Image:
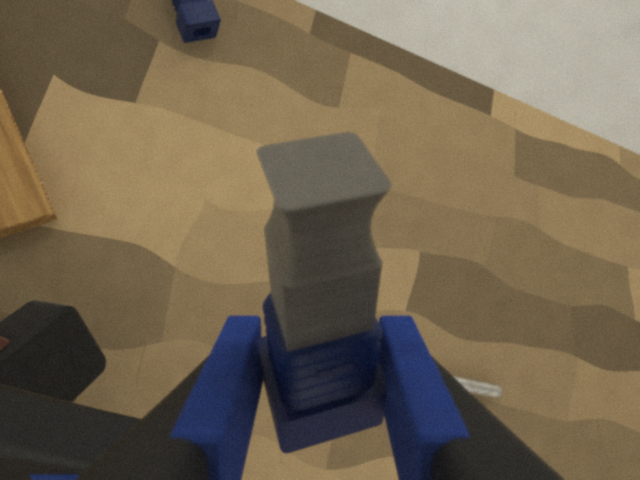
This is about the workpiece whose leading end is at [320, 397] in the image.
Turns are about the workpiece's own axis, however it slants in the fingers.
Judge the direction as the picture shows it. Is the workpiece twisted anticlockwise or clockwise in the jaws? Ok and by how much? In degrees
anticlockwise, 17°
